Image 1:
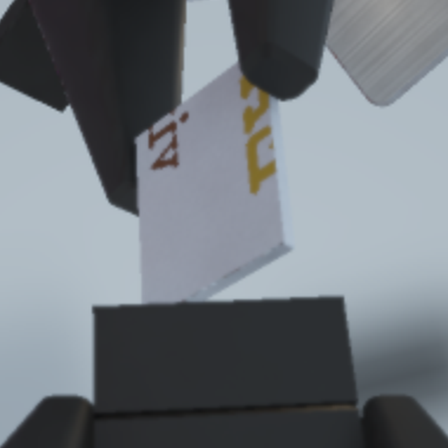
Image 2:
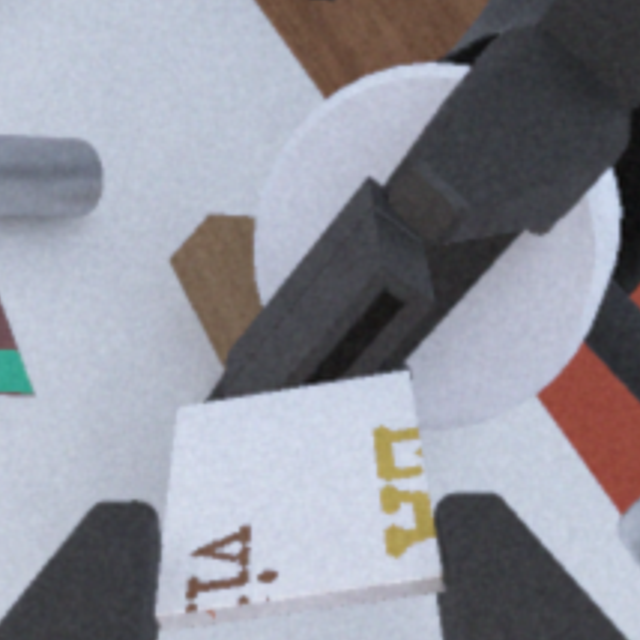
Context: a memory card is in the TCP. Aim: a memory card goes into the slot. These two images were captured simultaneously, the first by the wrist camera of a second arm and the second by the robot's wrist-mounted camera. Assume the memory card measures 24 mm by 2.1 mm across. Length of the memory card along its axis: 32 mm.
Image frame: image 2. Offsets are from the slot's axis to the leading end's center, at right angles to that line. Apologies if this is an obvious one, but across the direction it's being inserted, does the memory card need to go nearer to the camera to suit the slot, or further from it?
further

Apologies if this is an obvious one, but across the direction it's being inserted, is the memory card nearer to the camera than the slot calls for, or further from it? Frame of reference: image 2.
nearer

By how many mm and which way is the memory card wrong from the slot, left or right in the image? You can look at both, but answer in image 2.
3 mm left

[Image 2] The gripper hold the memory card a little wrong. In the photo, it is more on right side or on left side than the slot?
Left side

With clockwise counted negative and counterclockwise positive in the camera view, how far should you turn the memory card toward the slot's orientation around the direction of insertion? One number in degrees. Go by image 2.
+43°

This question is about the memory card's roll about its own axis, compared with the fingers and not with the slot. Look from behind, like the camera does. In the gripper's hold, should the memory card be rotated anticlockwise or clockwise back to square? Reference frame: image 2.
It should be rotated clockwise by 9 degrees.

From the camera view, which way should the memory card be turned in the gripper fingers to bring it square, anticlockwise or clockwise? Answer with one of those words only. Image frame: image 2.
clockwise
